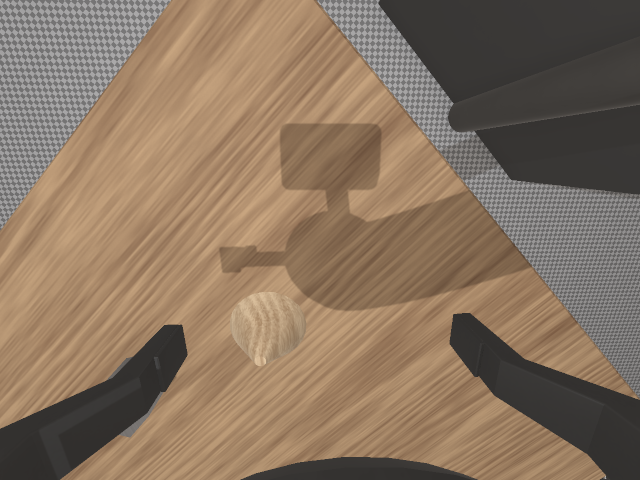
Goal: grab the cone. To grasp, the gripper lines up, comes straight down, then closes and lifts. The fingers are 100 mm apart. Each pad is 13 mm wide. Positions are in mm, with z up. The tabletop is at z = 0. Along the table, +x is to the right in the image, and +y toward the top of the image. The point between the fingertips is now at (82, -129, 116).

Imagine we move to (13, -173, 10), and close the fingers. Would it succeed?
No.

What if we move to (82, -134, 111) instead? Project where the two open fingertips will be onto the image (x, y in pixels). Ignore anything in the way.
(193, 341) and (442, 331)
